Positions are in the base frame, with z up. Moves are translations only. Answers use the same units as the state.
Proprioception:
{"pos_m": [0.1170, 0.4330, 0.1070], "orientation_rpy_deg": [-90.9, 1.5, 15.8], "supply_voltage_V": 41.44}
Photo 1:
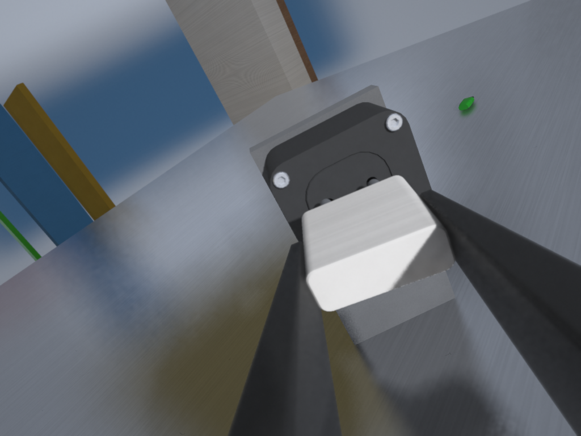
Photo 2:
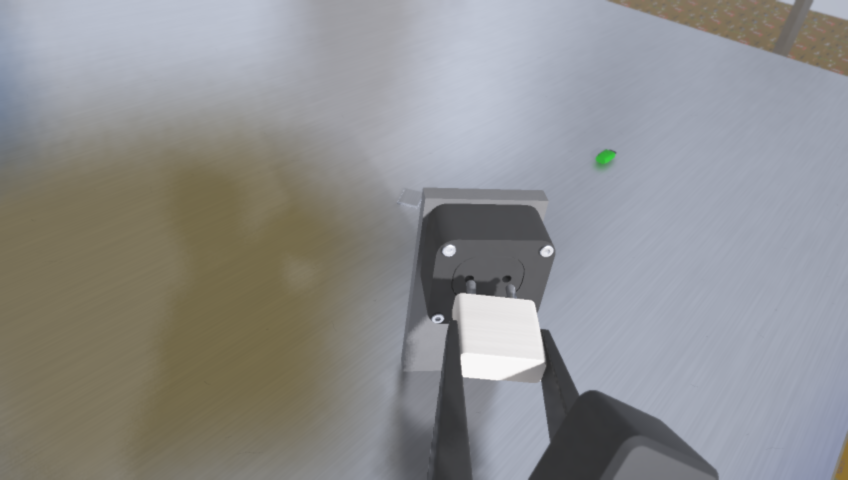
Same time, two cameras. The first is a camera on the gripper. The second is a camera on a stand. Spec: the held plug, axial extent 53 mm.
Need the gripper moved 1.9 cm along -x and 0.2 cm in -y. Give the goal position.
[0.0980, 0.4310, 0.1070]
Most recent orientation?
[-90.9, 1.5, 15.8]
